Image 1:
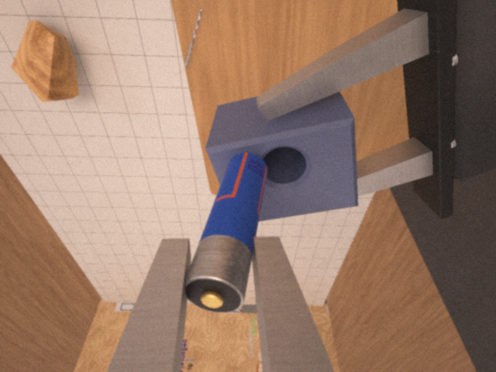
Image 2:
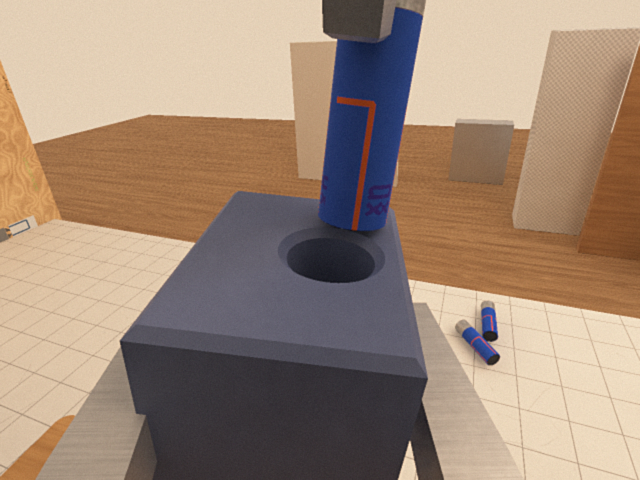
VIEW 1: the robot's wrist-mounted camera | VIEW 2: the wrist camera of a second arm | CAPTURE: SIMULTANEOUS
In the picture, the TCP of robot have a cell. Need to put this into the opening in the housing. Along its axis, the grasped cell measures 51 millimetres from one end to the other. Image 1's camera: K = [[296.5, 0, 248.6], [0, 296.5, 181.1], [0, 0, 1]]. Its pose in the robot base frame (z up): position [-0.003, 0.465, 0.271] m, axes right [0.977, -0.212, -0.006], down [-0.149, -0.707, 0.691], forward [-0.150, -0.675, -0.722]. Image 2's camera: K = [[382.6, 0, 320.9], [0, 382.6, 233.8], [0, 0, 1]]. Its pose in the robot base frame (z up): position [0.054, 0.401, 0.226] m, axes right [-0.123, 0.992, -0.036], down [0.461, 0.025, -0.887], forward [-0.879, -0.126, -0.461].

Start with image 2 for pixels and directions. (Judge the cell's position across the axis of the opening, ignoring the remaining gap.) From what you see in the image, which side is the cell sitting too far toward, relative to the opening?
The right
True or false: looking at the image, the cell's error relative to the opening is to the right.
True
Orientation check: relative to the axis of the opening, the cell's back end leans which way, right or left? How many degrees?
Right, 1.0 degrees
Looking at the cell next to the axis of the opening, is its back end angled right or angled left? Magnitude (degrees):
Right, 1.0 degrees
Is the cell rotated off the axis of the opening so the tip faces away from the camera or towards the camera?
Towards
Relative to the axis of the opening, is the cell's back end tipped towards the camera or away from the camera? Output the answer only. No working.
Away
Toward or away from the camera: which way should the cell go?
Toward the camera
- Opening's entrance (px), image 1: (283, 168)
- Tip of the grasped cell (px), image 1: (247, 169)
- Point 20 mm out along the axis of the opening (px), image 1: (287, 206)
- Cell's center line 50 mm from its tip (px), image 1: (212, 297)
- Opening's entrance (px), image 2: (331, 251)
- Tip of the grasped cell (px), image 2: (351, 219)
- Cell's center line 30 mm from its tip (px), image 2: (374, 63)
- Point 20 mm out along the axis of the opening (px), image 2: (343, 142)
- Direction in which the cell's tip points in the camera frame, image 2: [-0.11, 0.93, 0.36]
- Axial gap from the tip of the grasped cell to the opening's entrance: 0.9 mm
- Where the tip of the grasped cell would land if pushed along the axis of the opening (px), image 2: (351, 223)
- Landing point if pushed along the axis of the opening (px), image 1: (247, 167)
